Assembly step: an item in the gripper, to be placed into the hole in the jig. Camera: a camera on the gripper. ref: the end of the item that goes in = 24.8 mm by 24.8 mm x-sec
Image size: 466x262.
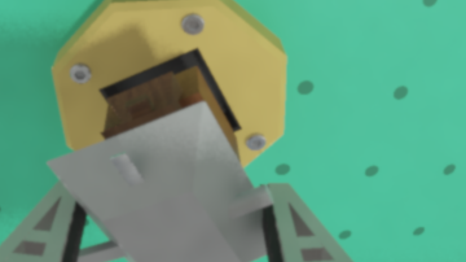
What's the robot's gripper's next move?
Shift the item 3.6 mm further from the camera. Then guide it straight in.

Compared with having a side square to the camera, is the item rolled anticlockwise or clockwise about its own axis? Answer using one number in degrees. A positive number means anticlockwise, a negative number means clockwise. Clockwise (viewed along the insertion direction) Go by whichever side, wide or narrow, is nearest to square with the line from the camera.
+26

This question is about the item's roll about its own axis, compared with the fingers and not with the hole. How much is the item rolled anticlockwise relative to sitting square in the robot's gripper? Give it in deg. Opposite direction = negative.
+27

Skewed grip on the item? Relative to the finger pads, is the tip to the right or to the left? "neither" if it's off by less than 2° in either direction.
neither

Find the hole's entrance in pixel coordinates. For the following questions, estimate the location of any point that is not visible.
[171, 110]

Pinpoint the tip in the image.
[173, 118]

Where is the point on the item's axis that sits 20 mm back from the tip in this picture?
[174, 168]

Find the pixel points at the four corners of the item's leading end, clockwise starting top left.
[112, 101], [195, 66], [233, 133], [154, 164]

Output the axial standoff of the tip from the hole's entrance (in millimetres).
8.8

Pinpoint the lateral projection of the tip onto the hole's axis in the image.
[171, 129]

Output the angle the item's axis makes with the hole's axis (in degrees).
0
